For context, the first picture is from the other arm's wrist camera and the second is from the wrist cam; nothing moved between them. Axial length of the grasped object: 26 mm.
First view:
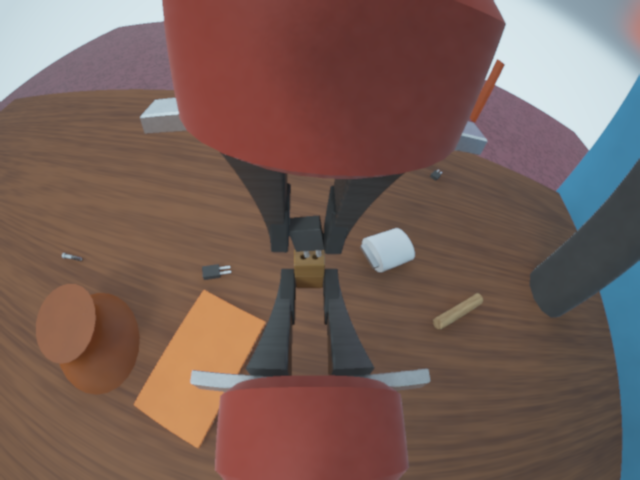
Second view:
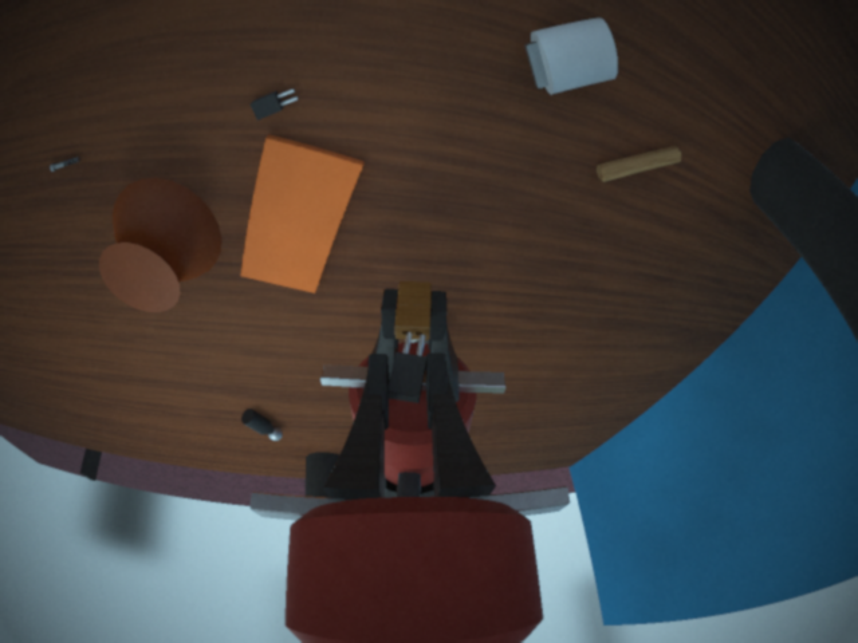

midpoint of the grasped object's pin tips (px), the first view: (313, 255)
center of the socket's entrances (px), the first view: (309, 256)
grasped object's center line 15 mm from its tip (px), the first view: (308, 238)
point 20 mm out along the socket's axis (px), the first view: (309, 228)
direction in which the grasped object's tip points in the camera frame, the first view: [0.10, 0.48, 0.87]
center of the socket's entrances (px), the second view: (412, 333)
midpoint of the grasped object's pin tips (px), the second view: (416, 334)
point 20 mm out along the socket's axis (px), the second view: (409, 379)
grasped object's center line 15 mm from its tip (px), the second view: (409, 370)
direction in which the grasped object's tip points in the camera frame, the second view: [0.16, -0.82, 0.54]
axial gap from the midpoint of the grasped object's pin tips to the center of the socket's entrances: 1 mm
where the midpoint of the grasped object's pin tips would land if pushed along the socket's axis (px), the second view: (416, 333)
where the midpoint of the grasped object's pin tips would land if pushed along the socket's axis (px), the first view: (313, 256)

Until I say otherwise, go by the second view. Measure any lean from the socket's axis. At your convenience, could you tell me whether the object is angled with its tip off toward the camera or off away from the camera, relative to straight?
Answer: Toward

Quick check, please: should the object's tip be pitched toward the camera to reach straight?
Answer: No

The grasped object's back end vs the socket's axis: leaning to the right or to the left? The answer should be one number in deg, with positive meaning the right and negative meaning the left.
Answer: -7

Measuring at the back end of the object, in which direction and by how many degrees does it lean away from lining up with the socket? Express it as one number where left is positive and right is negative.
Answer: +7°

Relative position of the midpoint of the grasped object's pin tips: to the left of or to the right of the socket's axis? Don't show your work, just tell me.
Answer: right

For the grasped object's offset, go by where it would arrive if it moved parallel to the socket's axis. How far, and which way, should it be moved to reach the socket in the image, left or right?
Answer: 2 mm left

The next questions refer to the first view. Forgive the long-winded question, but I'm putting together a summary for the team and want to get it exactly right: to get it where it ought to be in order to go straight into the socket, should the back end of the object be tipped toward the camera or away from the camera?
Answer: Away
